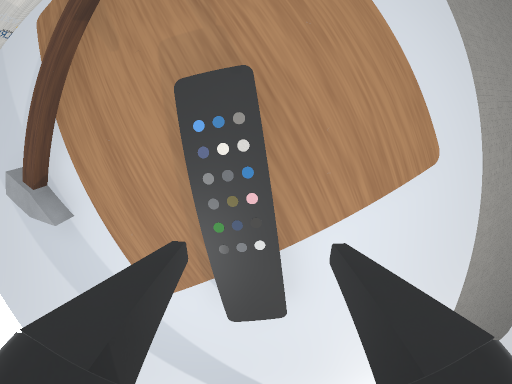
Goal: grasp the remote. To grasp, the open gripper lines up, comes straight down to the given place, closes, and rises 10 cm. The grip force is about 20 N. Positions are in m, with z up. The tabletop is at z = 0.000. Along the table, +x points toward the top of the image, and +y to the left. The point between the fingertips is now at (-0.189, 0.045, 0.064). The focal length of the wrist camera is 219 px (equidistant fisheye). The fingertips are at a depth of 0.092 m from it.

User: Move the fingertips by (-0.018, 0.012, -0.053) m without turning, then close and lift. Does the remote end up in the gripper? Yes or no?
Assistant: Yes

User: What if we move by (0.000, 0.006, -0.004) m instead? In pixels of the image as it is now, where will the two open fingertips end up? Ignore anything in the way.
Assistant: (178, 245) and (315, 248)

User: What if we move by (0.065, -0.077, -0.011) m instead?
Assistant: (360, 105) and (452, 124)
